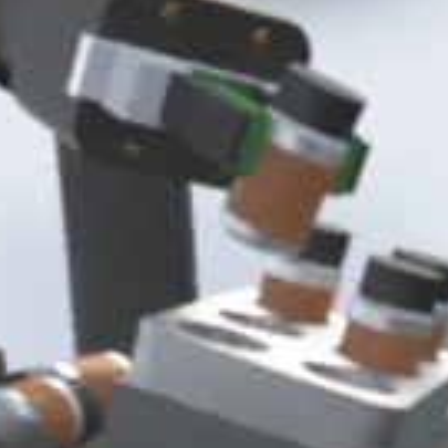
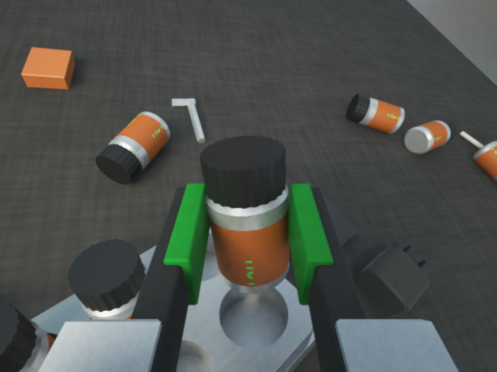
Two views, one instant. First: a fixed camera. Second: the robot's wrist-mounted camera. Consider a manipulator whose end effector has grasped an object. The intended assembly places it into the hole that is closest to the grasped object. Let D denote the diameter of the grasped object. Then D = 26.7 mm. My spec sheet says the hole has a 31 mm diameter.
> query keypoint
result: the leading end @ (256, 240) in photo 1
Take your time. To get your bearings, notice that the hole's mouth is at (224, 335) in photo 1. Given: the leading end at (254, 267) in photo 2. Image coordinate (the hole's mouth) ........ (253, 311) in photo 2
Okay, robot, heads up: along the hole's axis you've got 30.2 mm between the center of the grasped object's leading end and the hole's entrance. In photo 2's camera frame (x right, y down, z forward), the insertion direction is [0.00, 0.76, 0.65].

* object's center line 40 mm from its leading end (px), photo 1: (314, 112)
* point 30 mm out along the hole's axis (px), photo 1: (251, 238)
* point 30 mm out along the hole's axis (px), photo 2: (254, 274)
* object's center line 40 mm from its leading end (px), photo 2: (244, 177)
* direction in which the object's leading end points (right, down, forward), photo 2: [0.08, 0.86, 0.51]
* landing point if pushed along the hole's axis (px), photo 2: (253, 305)
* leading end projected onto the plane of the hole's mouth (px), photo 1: (228, 338)
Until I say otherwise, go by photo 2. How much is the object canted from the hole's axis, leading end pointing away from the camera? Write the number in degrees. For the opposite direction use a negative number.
-9
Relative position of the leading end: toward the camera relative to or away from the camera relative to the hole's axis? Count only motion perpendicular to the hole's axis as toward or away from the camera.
away
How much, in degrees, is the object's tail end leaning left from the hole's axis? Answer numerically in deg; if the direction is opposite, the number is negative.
+5
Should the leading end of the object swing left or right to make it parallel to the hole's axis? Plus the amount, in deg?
left, 5 deg
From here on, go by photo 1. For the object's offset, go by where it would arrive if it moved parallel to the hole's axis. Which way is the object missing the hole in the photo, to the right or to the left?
It's missing it to the right.
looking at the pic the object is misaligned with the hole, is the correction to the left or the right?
to the left
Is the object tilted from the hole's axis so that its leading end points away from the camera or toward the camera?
away
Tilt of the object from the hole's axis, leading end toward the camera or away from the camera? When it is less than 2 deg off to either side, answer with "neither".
away
